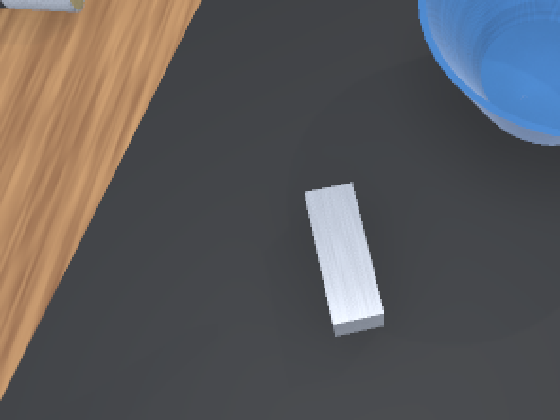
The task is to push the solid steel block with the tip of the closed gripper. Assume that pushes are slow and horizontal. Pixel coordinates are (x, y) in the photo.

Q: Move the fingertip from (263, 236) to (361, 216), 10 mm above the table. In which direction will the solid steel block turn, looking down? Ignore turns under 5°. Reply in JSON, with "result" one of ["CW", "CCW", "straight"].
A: {"result": "CW"}
